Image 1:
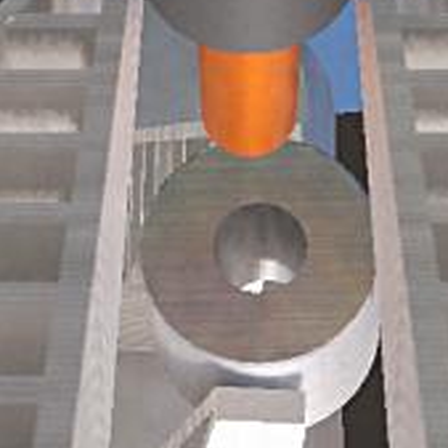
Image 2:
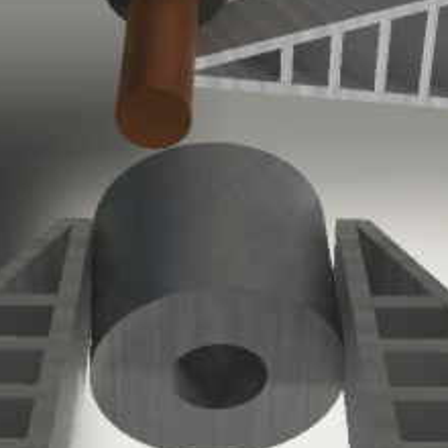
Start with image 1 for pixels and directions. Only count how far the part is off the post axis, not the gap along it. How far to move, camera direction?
5.9 mm away from the camera.

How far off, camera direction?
5.9 mm too close to the camera.

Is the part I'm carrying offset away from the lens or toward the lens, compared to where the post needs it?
It's offset toward the lens.

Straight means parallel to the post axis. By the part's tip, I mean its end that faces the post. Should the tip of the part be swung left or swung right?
It should be swung right.

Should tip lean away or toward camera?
toward

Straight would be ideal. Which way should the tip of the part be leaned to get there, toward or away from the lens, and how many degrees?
Toward the lens, 4°

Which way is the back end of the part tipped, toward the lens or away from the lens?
Toward the lens

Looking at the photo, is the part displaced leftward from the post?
No

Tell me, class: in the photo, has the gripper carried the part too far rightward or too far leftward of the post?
It has carried it too far rightward.
